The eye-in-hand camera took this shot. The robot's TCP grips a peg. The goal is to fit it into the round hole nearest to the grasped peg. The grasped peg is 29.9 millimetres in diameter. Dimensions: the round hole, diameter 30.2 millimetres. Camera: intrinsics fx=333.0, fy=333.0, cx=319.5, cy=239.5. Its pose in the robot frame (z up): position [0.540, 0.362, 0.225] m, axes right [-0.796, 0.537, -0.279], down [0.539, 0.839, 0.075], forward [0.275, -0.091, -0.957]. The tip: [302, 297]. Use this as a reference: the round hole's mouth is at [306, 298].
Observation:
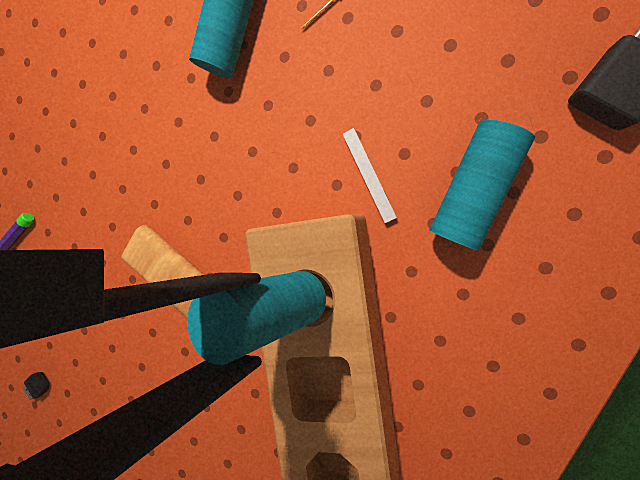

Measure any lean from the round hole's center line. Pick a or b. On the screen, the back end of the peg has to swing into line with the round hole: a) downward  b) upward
a
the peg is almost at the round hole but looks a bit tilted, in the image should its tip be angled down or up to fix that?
its tip should be angled up.
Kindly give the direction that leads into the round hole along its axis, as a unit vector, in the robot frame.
[0.00, 0.00, -1.00]
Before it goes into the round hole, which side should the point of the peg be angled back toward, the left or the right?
It should be angled back toward the left.
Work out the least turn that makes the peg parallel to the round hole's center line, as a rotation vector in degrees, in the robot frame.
[-9, -7, 0]
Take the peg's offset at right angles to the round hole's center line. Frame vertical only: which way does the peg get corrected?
Toward the bottom
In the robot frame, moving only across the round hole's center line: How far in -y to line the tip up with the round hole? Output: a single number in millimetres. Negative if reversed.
-2
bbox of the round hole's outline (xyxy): [283, 272, 331, 323]
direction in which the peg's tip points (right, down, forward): [0.46, -0.01, 0.89]
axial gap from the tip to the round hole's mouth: 8 mm
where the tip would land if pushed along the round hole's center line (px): [306, 294]
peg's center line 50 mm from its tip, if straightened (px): [262, 326]
